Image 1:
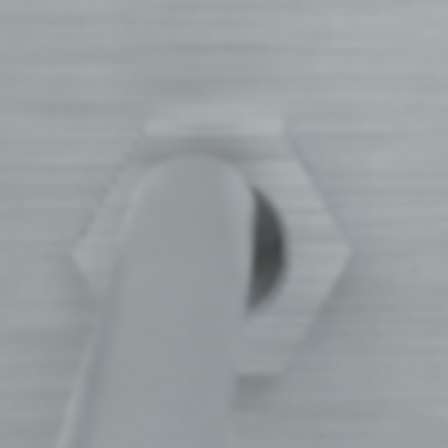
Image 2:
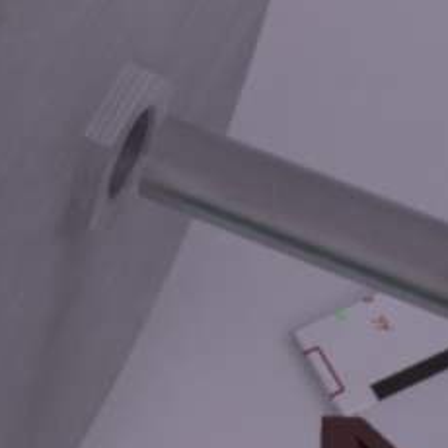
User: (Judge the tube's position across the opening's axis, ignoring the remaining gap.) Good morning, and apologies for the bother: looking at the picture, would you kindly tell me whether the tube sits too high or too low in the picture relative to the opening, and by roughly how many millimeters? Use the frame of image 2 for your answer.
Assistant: Too high, by 1.3 mm
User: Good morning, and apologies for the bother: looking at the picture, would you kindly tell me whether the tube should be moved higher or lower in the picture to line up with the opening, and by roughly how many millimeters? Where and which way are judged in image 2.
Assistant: Lower, by 1.3 mm
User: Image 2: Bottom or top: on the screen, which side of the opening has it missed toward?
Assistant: top
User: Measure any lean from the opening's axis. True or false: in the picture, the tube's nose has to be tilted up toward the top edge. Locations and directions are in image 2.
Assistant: True
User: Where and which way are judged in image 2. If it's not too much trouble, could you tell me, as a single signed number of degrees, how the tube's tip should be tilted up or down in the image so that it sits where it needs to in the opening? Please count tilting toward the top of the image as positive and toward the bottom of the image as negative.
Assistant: +2°
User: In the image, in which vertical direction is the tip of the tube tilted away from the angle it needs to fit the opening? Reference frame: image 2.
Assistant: Down
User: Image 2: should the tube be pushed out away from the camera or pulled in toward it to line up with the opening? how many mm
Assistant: pushed out away from the camera, 5.2 mm
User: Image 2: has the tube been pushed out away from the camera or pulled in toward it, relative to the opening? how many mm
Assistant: pulled in toward the camera, 5.2 mm
